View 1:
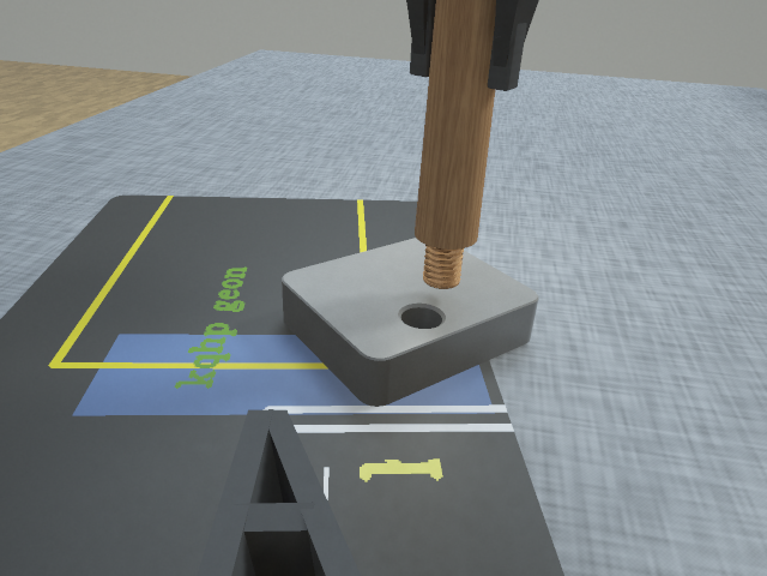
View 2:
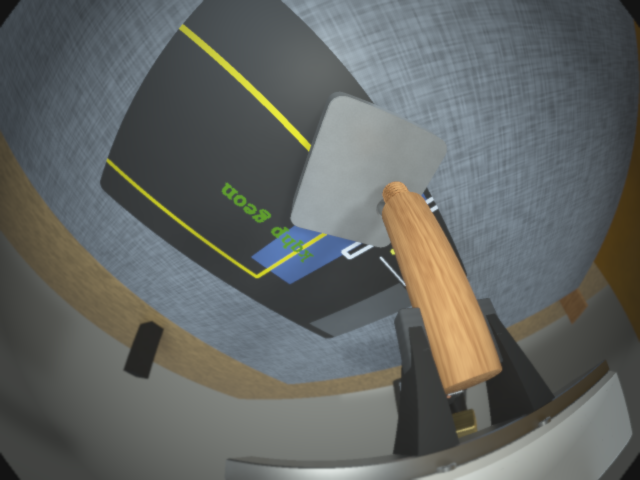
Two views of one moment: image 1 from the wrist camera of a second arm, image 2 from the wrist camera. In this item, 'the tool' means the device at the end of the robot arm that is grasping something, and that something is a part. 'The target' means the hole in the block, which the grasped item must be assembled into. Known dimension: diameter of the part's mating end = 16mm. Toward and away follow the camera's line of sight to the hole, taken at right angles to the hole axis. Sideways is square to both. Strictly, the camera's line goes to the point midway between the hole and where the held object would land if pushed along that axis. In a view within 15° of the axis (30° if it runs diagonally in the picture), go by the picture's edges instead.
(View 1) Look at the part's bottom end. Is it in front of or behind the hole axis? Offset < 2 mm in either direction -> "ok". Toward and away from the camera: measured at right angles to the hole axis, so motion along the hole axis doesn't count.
behind
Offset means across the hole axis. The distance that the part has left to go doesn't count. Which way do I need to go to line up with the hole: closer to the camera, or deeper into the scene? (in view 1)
Closer to the camera.
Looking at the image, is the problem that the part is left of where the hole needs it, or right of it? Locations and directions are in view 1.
It's right of it.
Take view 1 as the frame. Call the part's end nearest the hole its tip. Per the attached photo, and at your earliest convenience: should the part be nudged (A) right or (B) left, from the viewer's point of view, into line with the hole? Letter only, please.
B
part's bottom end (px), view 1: (441, 280)
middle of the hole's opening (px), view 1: (421, 315)
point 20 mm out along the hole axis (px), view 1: (425, 271)
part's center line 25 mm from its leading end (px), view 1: (447, 225)
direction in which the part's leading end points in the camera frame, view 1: [-0.05, 0.87, 0.50]
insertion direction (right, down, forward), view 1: [-0.05, 0.87, 0.50]
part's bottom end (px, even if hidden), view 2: (394, 192)
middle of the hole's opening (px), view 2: (390, 208)
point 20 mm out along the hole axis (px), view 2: (398, 227)
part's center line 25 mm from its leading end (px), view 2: (407, 217)
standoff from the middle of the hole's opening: 8.1 mm
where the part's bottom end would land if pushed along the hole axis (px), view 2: (391, 185)
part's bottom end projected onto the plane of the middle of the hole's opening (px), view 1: (439, 297)
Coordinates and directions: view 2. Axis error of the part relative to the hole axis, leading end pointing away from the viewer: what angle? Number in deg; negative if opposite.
0
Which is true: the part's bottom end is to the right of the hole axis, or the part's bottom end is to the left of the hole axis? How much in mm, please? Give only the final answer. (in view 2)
6.9 mm right
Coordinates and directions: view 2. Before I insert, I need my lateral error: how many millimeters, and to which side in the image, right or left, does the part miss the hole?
6.9 mm, right
